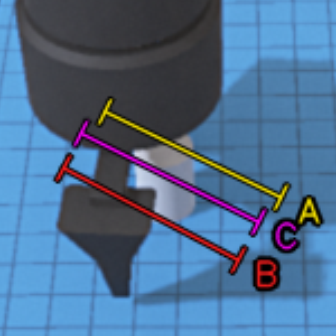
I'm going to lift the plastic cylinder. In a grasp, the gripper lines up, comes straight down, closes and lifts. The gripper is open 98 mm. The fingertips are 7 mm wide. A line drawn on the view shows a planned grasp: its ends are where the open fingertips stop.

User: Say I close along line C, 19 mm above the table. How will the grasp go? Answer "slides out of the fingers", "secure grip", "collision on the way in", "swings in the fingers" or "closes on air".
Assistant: secure grip
